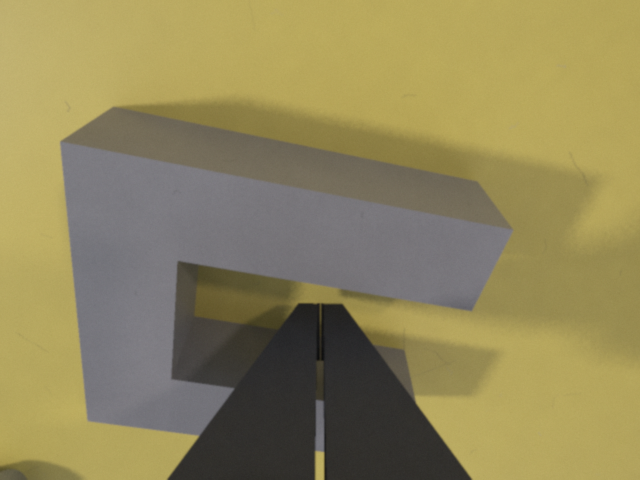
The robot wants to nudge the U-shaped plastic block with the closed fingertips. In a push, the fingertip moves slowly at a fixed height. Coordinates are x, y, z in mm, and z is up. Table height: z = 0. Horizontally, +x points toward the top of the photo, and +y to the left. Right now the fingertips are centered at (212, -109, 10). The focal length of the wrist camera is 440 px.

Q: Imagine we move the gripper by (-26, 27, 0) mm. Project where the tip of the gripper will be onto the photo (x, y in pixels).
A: (239, 367)

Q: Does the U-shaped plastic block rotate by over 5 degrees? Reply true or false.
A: true

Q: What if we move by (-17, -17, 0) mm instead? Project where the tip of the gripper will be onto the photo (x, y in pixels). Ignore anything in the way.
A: (373, 349)
